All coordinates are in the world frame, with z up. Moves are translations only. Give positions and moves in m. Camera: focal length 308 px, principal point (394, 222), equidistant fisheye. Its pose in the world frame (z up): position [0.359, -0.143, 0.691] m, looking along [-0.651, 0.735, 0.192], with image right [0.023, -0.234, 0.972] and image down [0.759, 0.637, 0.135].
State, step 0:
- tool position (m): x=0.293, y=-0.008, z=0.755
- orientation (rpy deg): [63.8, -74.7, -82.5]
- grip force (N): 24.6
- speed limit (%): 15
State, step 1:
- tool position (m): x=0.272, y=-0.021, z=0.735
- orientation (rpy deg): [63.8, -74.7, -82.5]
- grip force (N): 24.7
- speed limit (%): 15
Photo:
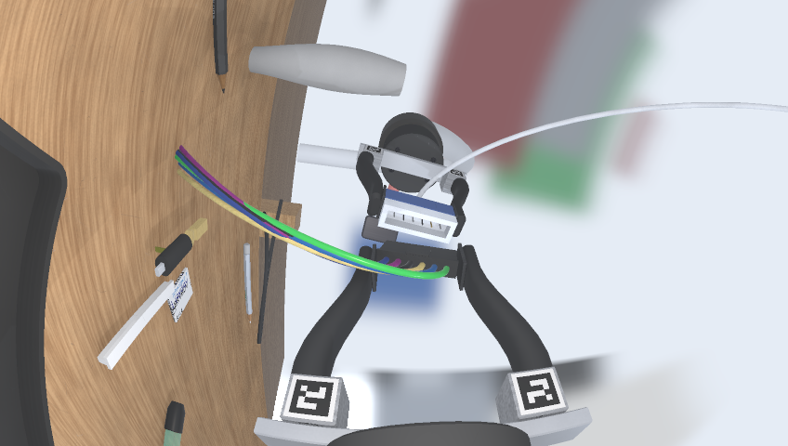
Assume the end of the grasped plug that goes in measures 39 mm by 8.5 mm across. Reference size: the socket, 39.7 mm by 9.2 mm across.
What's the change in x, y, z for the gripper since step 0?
x=-0.021, y=-0.013, z=-0.020

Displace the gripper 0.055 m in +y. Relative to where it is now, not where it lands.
x=0.000, y=0.055, z=0.000
